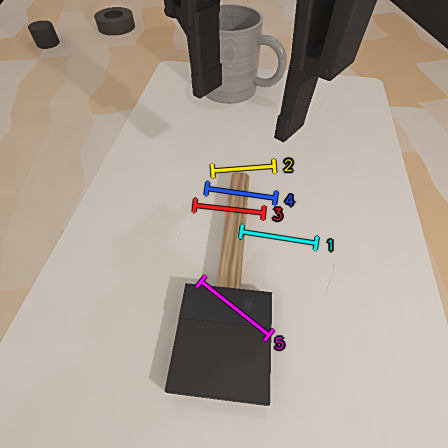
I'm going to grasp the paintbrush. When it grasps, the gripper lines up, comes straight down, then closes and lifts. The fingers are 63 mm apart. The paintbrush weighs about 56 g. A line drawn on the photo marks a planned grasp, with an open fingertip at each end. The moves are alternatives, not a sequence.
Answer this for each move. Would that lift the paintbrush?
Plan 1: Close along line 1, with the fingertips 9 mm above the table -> No.
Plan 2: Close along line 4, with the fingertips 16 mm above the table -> No.
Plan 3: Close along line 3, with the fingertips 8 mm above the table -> Yes.
